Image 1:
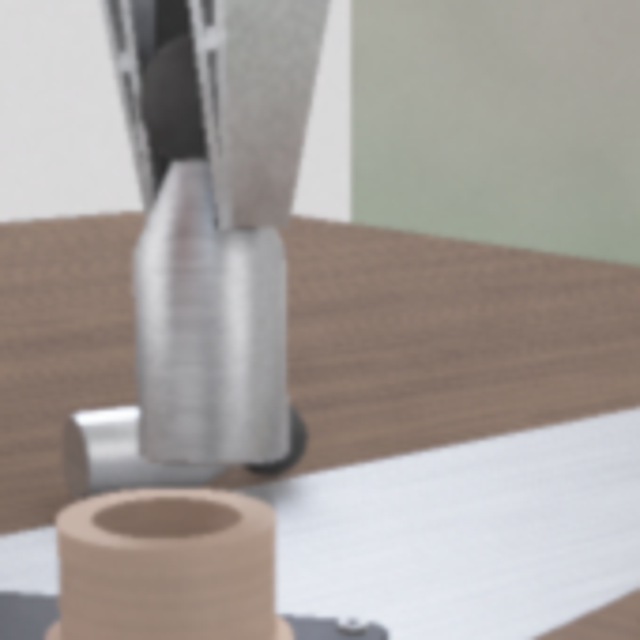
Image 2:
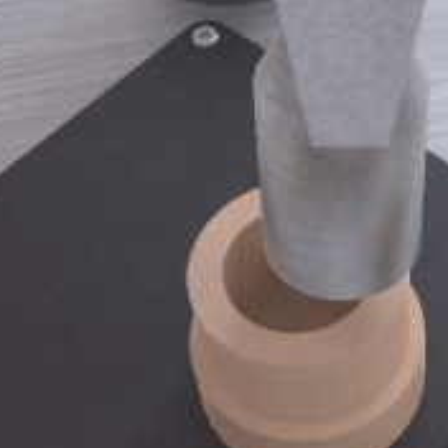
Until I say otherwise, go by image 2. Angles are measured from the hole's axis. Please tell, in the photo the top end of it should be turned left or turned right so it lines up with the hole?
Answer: left
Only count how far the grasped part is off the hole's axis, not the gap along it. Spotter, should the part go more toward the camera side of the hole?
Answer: No
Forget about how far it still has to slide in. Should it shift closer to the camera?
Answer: No
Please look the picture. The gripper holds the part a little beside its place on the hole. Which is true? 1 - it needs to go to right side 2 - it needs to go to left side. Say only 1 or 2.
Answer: 2
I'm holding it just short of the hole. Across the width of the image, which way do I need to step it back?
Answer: To the left.
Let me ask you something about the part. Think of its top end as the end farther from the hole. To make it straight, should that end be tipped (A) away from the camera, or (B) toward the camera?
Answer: B
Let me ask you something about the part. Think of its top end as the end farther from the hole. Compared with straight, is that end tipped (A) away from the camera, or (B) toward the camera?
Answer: A
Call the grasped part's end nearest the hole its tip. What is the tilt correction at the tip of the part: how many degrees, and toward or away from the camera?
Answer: 6.3° away from the camera
